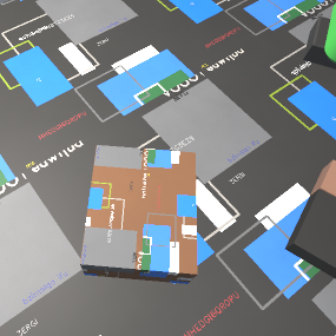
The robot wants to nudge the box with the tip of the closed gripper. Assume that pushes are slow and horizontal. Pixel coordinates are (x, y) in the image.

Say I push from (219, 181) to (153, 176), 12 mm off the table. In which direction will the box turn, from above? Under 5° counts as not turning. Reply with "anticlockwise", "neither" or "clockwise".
anticlockwise
